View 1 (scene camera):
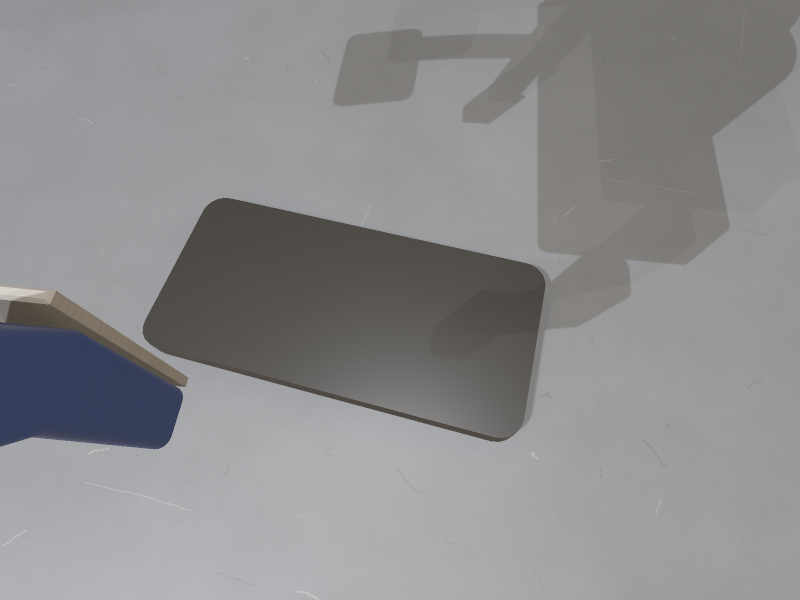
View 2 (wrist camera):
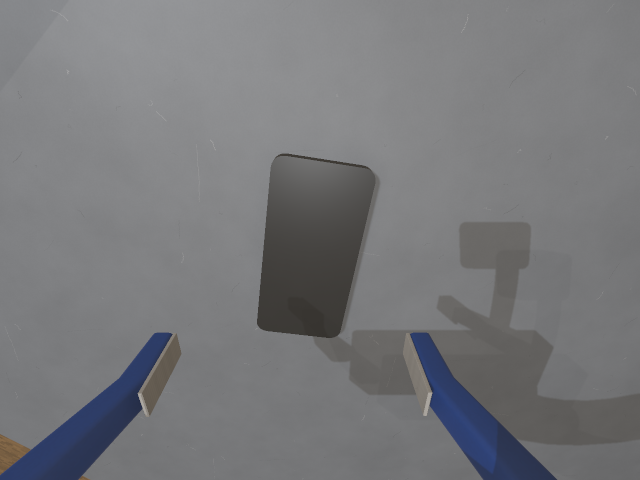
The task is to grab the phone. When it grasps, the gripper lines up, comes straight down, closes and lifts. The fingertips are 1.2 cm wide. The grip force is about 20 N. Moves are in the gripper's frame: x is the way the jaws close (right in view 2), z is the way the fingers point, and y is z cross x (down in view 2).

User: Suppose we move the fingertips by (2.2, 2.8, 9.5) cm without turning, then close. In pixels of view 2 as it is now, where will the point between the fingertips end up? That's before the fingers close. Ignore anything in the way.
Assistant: (331, 279)

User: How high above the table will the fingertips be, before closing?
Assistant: 0.6 cm

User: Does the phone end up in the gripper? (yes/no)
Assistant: no

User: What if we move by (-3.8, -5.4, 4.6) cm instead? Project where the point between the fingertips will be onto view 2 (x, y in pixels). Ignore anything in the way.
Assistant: (218, 192)

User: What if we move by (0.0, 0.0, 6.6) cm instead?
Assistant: (299, 266)

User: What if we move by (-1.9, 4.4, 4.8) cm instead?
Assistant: (269, 341)

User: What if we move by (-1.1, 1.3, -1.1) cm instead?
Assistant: (264, 385)
